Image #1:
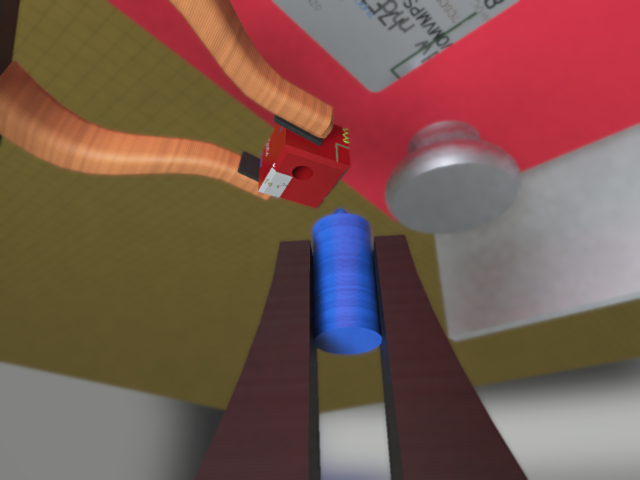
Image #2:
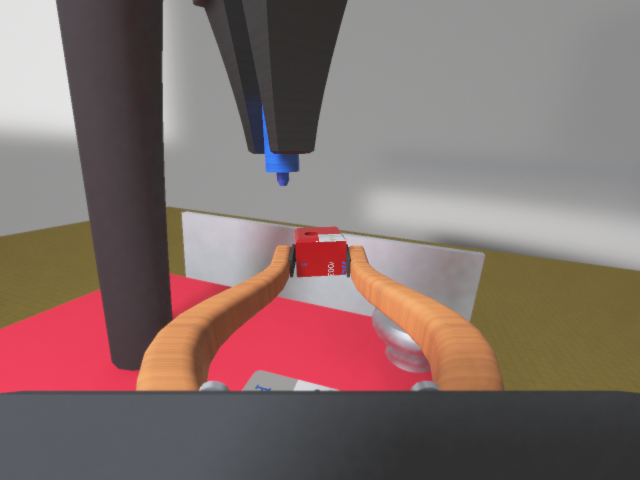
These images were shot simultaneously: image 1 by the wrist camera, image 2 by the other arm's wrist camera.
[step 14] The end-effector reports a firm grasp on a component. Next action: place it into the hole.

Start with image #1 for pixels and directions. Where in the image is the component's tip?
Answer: x=340, y=212
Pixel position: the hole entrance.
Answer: x=302, y=173
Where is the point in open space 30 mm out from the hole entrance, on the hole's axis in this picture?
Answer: x=302, y=260
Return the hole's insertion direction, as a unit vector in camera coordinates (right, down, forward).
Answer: [-0.02, -0.82, 0.58]
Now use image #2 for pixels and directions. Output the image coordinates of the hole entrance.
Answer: x=311, y=233
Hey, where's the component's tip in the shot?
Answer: x=283, y=185
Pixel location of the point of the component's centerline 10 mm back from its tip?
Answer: x=282, y=161
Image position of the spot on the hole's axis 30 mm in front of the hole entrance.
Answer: x=309, y=163
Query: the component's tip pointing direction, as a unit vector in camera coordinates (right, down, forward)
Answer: [0.01, 0.96, 0.29]
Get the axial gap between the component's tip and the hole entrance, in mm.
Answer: 20.7
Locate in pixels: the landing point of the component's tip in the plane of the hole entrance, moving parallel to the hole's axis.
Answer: x=285, y=231
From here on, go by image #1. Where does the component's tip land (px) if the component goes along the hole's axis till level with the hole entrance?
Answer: x=337, y=153
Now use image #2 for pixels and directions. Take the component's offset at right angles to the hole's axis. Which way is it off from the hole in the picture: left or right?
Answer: Left
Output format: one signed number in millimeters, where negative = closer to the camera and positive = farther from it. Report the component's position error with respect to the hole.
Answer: 5.1
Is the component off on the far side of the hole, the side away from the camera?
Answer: Yes
